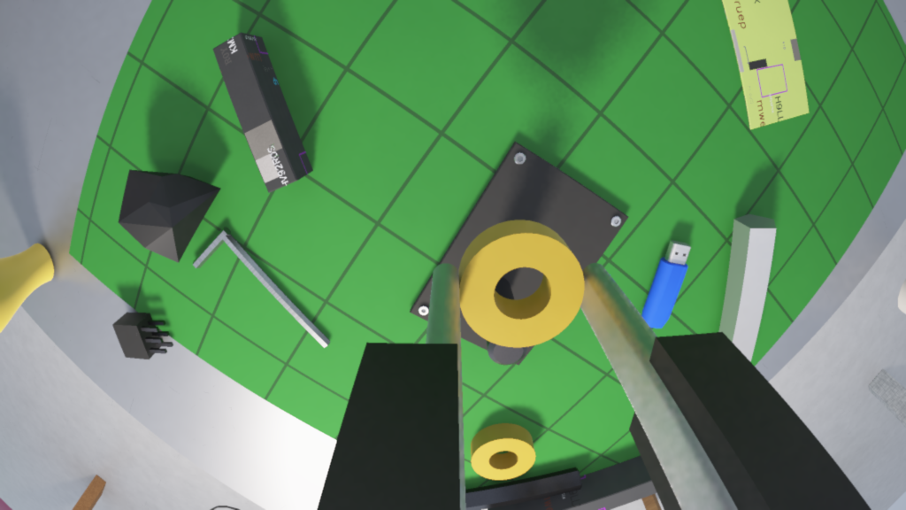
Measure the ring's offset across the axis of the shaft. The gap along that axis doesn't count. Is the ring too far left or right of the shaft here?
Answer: right
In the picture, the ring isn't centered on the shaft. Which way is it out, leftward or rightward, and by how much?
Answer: Rightward, 10 mm
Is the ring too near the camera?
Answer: Yes
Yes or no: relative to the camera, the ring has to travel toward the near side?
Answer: No
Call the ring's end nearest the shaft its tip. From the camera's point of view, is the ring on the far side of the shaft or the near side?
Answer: The near side
